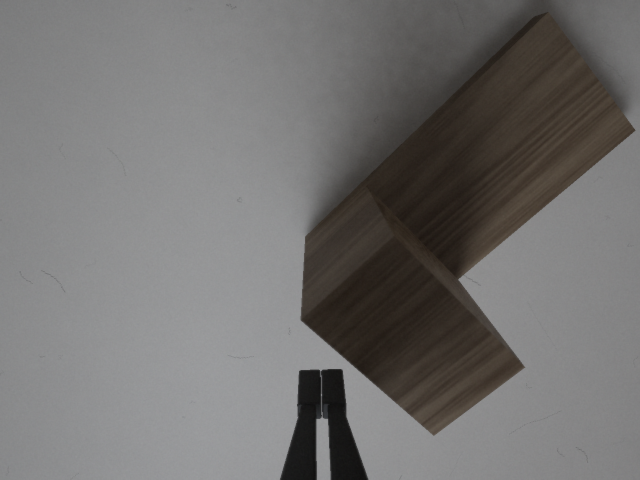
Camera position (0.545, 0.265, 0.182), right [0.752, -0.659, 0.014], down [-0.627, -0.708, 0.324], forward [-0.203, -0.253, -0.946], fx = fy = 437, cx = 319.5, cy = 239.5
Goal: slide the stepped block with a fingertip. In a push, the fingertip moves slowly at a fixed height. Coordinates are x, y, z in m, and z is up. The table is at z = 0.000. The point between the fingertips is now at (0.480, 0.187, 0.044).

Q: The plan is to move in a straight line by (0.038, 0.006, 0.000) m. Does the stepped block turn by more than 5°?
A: No

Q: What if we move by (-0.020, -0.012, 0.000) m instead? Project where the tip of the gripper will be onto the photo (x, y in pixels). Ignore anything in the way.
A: (301, 424)

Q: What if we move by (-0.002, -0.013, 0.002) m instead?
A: (341, 404)
